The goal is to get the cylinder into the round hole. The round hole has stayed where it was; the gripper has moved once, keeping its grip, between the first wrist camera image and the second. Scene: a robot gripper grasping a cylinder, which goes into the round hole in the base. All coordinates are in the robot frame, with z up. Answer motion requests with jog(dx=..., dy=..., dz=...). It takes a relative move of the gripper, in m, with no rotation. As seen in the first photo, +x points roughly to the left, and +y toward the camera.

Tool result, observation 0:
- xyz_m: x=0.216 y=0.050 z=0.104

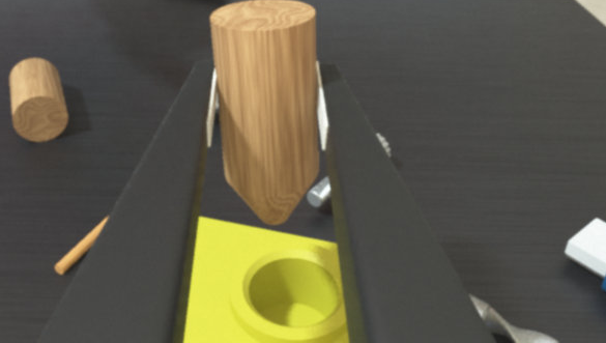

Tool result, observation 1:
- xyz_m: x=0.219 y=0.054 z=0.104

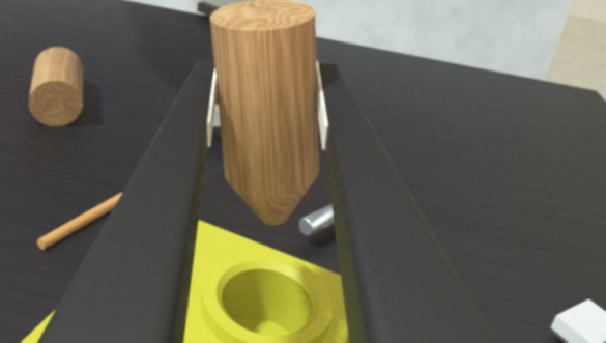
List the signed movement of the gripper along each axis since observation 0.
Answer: x=0.003 y=0.004 z=0.000

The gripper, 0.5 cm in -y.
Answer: jog(dx=0.000, dy=-0.005, dz=0.000)
